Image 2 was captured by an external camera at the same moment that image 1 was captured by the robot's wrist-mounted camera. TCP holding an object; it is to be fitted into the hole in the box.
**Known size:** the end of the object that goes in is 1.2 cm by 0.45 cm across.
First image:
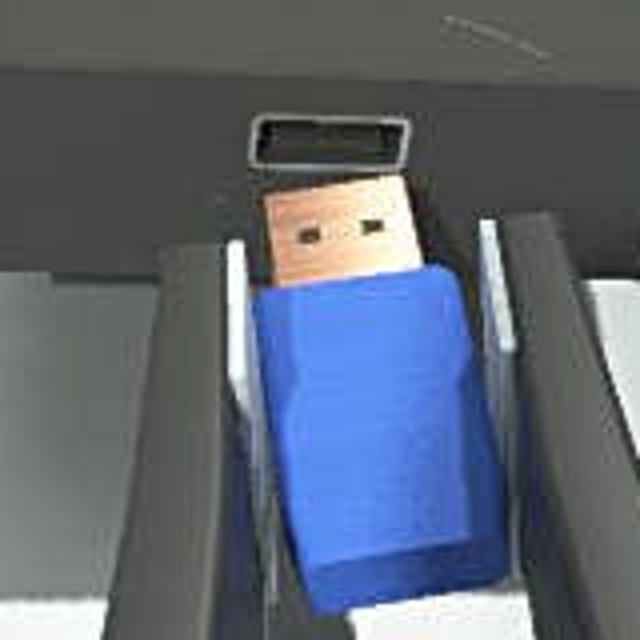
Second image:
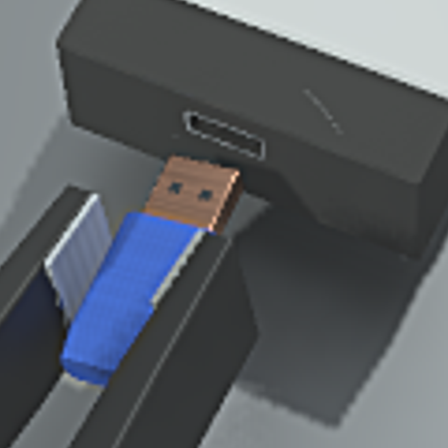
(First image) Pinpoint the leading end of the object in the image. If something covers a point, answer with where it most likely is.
[333, 203]

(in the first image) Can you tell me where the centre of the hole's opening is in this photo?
[329, 143]

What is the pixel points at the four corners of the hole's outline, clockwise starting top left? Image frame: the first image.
[259, 118], [405, 123], [396, 166], [254, 163]

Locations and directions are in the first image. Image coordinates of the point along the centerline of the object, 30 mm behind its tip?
[388, 479]

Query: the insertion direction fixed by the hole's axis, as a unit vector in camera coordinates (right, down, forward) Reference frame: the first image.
[-0.13, -0.70, 0.70]

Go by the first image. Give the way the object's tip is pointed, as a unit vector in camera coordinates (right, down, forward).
[-0.17, -0.70, 0.69]

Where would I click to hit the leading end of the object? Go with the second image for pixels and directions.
[208, 169]

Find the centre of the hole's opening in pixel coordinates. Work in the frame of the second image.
[225, 134]

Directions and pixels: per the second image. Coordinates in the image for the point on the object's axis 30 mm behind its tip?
[130, 329]

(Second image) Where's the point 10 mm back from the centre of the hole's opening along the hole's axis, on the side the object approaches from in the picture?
[197, 185]

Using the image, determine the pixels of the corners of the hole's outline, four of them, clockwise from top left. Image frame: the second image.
[188, 112], [260, 140], [262, 157], [190, 129]

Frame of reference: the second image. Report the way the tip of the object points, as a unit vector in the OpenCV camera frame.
[0.41, -0.77, 0.49]

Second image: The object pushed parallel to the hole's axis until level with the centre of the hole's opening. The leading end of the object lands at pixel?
[225, 138]

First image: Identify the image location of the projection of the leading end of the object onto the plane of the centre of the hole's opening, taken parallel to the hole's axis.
[327, 154]

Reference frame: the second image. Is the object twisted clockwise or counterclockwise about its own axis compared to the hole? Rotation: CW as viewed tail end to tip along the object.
Counterclockwise

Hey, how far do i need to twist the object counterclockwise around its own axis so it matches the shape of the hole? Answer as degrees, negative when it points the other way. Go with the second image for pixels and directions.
-11

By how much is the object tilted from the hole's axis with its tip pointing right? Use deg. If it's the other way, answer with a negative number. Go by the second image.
-2

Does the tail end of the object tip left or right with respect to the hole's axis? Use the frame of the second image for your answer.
Right

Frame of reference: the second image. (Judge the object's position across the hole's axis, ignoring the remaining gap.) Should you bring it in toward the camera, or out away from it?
In toward the camera

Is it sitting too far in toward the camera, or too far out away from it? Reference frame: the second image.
Too far out away from it

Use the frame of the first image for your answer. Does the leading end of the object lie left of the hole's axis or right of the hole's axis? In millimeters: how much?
Left, 0.3 mm
